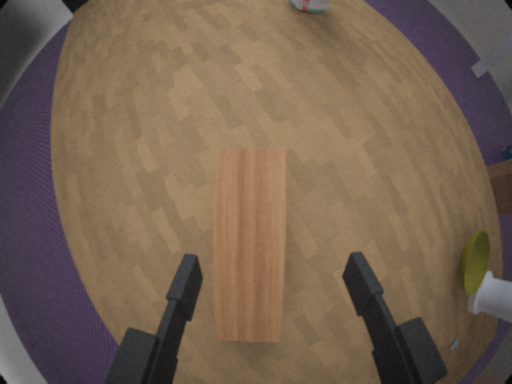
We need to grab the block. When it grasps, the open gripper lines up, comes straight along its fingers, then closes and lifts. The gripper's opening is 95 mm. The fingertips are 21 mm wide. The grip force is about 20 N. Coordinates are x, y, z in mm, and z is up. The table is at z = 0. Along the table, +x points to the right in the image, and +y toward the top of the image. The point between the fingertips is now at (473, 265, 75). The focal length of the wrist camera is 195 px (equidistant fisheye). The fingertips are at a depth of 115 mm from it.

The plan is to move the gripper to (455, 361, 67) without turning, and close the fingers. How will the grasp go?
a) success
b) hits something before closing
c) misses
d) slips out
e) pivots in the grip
c

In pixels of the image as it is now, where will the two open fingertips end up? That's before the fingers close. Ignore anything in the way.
(184, 130) and (313, 128)
